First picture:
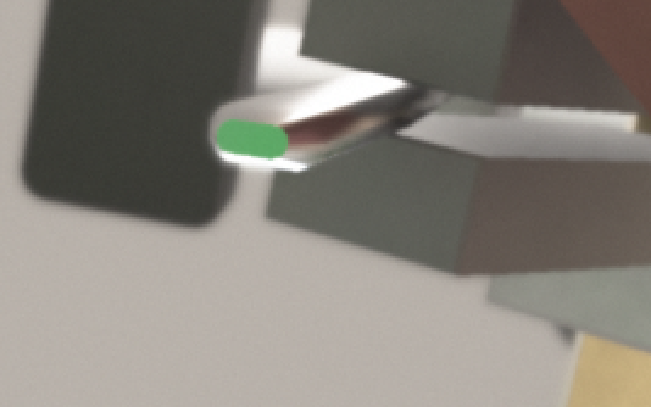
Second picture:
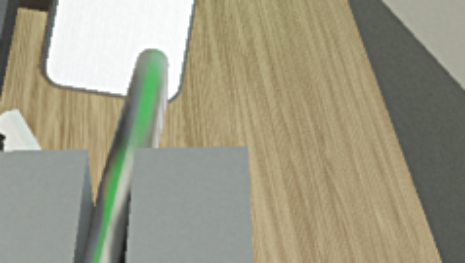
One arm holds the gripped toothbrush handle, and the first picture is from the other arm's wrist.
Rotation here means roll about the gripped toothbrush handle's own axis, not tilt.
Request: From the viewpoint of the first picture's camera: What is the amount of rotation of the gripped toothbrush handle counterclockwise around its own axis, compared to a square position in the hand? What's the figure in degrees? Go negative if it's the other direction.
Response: +4.9
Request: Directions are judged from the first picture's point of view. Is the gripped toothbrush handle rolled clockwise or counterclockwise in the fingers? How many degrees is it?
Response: 4.9° counterclockwise
